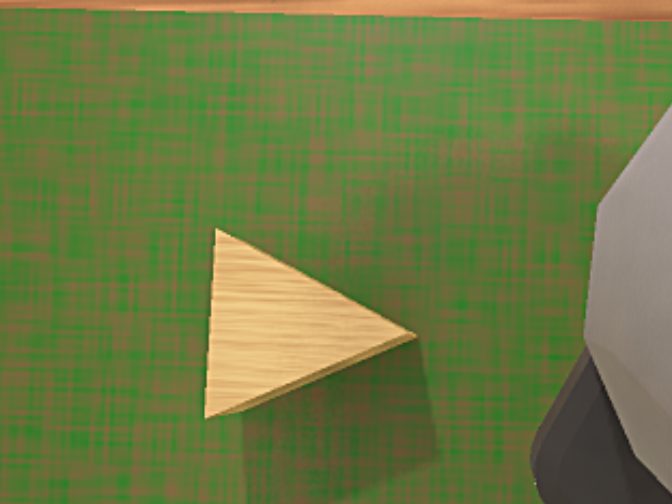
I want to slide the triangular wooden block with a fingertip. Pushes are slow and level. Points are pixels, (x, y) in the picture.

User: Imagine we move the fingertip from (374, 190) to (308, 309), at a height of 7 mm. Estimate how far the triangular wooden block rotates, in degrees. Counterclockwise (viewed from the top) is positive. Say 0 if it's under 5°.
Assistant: 0
